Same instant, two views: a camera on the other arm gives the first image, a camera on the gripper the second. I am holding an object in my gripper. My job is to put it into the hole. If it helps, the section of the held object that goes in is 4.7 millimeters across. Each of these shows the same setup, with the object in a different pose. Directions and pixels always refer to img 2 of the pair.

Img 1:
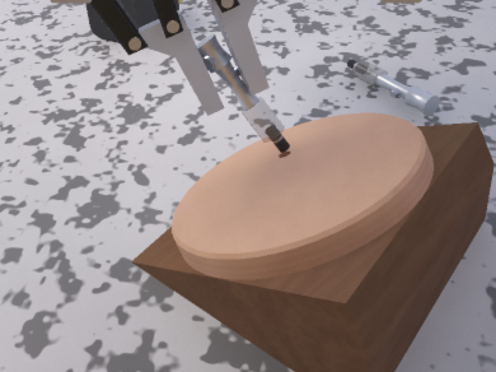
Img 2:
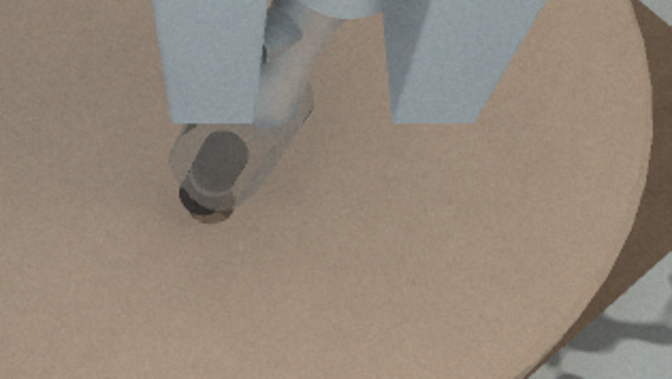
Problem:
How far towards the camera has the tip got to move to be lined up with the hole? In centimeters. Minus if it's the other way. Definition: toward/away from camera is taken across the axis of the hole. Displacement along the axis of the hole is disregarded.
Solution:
-0.03
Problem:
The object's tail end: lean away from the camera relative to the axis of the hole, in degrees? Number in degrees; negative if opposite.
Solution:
0
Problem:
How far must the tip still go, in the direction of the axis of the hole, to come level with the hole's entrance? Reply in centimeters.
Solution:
0.18 cm

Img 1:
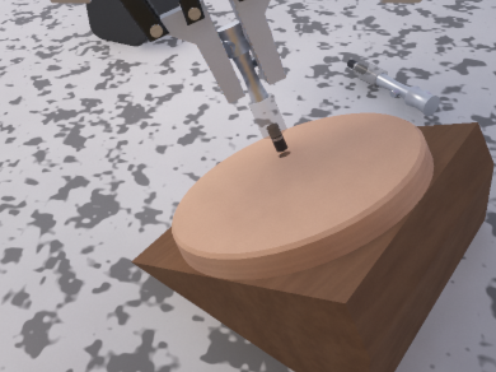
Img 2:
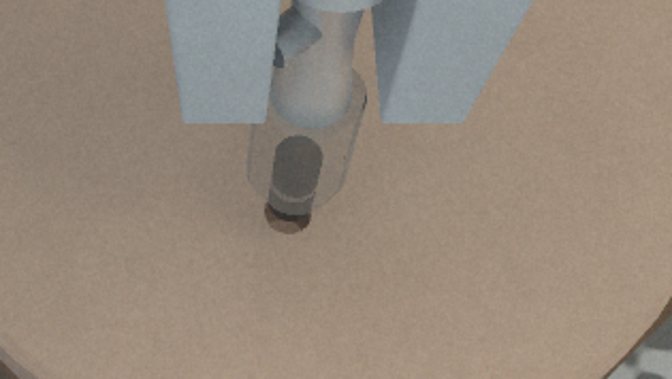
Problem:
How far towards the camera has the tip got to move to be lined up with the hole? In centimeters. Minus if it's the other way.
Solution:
0.00
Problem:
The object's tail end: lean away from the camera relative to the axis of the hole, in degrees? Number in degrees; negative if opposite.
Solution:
0
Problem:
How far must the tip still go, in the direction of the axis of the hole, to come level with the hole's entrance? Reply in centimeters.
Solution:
0.21 cm
